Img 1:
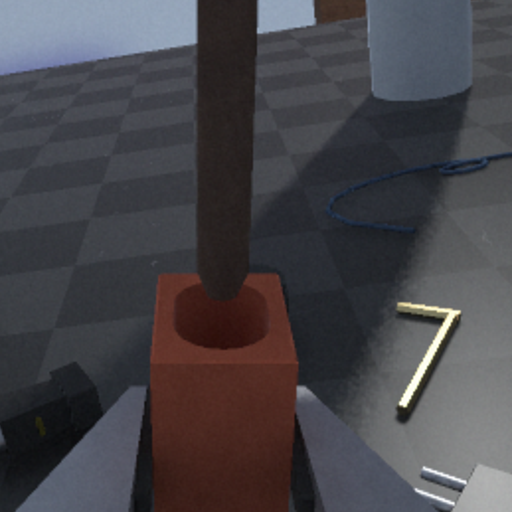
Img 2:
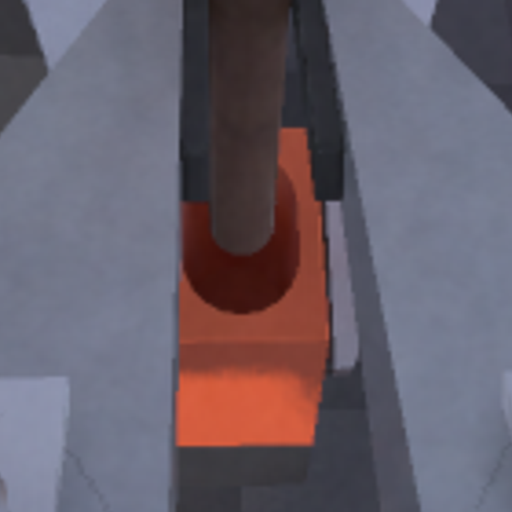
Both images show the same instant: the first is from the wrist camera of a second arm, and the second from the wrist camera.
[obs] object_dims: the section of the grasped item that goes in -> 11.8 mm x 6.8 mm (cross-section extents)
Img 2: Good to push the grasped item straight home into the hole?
Yes. It's lined up and straight, so push it straight in.
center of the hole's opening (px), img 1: (221,312)
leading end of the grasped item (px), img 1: (221,288)
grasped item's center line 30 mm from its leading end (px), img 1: (225,62)
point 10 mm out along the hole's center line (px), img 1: (222,245)
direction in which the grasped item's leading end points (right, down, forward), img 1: [0.00, 0.91, 0.41]
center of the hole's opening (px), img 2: (240,227)
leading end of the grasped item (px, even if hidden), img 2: (240,213)
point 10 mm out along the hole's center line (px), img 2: (241,188)
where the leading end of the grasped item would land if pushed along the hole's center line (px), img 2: (240,227)
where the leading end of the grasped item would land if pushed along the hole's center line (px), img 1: (221,312)
